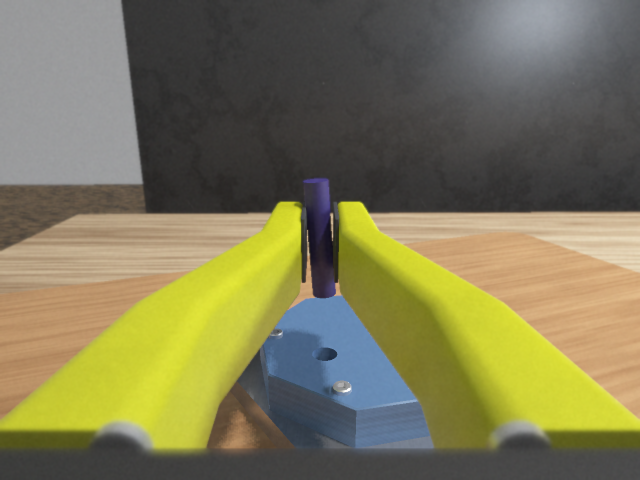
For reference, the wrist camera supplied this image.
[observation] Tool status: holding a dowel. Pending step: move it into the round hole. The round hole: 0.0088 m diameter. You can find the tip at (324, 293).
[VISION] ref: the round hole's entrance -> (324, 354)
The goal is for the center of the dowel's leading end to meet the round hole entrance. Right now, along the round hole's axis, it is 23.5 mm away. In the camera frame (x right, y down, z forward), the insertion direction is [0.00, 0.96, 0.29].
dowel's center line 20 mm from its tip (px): (319, 236)
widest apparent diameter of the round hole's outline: 25 px
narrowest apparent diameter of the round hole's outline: 13 px
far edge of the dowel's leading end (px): (324, 288)
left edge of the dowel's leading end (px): (312, 294)
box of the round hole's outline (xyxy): [312, 347, 337, 360]
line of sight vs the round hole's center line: 59°
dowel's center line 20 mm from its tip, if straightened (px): (324, 236)
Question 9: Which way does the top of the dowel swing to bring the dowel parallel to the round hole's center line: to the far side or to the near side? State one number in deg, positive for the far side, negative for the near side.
0
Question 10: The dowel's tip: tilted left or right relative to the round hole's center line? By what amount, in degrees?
4° right
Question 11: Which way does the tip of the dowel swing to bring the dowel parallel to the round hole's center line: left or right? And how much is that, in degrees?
4° left
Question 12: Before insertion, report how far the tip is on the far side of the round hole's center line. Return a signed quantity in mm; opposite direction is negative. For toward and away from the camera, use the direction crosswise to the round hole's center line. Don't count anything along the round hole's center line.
-0.8
